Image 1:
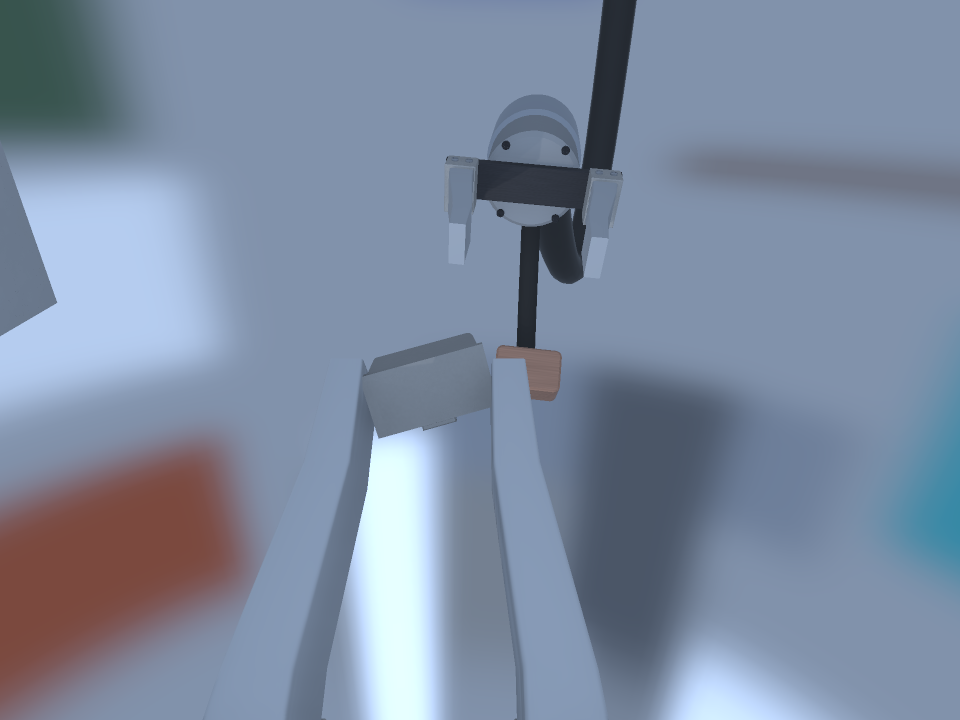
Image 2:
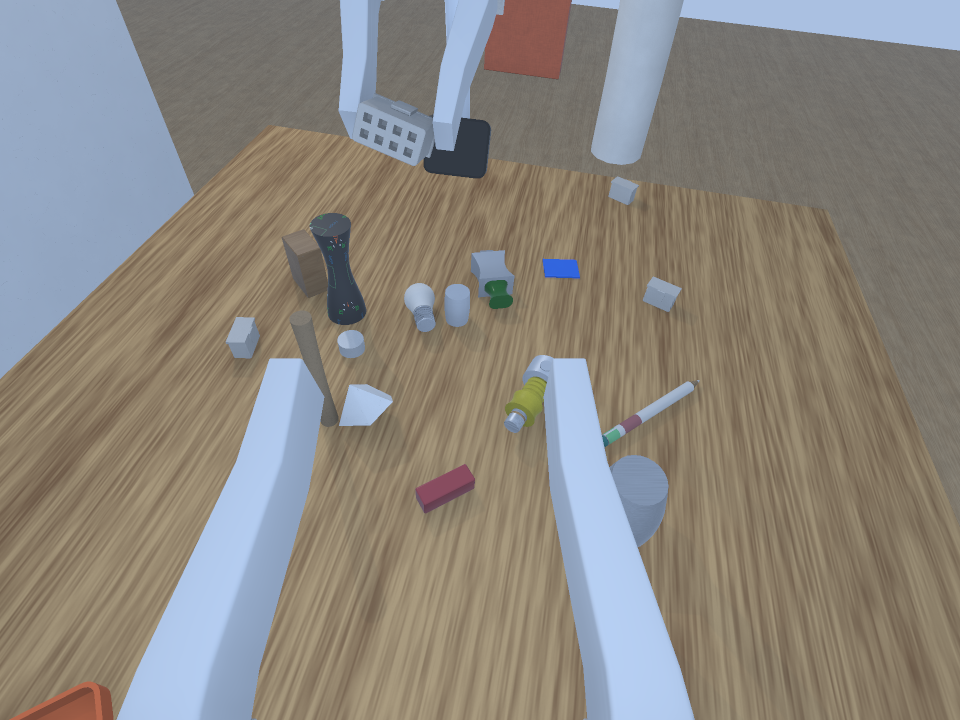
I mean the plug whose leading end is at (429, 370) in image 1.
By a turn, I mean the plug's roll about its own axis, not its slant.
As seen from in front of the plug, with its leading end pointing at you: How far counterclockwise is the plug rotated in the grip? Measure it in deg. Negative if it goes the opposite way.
-15
